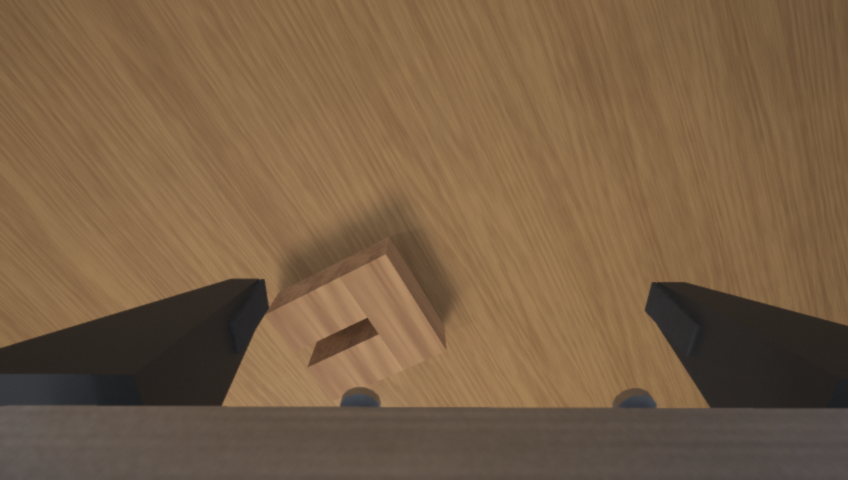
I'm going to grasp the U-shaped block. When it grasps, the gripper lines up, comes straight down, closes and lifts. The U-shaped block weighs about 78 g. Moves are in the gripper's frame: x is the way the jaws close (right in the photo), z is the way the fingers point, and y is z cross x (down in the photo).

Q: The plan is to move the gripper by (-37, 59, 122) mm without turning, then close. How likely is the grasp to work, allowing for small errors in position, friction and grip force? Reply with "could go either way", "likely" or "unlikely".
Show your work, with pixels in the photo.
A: Open fingertips: (287, 275) and (452, 276)
Their height above the table: 16 mm
Way in: clear.
The fingers overlap it by 9 mm from their tips.
They meet a corner or a slope.
That's too steep for friction to hold.
Answer: unlikely

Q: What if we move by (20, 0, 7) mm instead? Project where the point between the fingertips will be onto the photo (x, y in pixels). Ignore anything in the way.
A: (531, 281)

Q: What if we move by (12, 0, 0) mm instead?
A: (506, 295)

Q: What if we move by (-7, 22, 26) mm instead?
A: (425, 313)

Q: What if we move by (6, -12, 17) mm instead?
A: (478, 225)

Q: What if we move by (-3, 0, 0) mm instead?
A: (445, 294)

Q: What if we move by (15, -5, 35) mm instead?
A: (495, 225)
